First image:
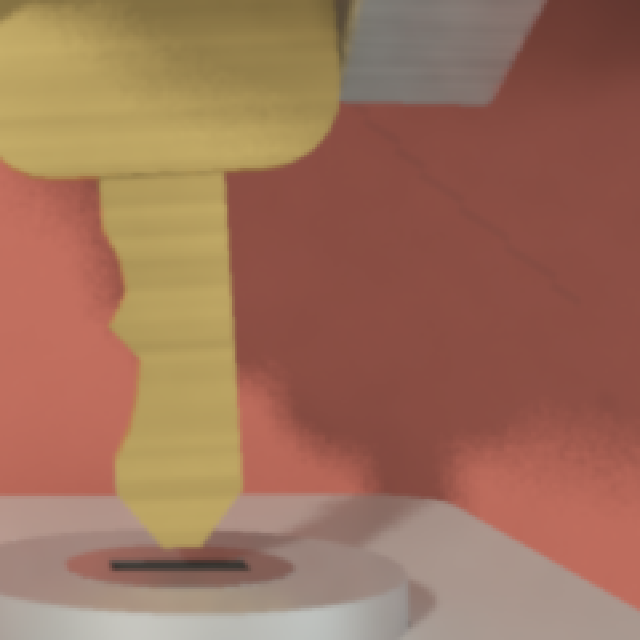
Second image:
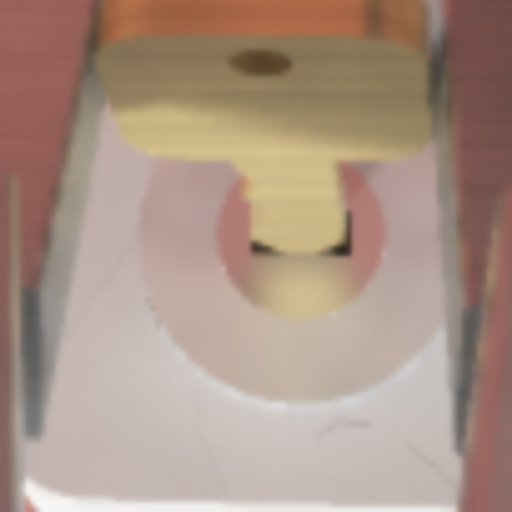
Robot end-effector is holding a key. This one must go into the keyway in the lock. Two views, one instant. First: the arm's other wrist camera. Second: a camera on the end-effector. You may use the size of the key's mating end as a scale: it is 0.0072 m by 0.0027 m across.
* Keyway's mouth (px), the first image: [178, 566]
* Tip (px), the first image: [179, 543]
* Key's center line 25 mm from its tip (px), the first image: [155, 108]
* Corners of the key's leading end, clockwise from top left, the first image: [159, 540], [196, 538], [201, 546], [162, 547]
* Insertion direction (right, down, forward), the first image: [0.01, 1.00, -0.05]
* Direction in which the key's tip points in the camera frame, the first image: [0.05, 1.00, -0.07]
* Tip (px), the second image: [300, 235]
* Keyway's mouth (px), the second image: [301, 232]
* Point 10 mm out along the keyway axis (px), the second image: [298, 190]
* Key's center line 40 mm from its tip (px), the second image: [258, 20]
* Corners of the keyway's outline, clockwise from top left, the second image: [251, 210], [351, 211], [351, 255], [249, 253]
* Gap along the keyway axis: 1 mm
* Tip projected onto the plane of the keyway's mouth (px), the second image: [300, 241]
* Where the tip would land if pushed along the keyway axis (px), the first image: [180, 568]
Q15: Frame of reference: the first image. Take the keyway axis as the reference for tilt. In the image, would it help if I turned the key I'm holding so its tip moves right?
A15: No
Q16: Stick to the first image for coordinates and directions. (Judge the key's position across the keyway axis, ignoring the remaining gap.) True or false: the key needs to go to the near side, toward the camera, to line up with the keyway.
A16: False
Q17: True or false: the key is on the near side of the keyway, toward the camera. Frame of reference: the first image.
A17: True
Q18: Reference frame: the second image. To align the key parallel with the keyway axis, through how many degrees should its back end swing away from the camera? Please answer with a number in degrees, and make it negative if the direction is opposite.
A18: -1
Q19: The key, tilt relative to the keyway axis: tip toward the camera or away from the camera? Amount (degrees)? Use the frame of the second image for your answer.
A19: Toward, 1°
